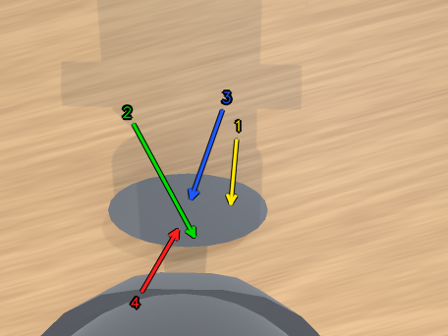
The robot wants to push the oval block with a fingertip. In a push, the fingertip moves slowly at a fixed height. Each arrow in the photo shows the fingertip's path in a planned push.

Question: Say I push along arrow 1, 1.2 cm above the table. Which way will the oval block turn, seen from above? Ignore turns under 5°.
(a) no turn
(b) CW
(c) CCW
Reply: b
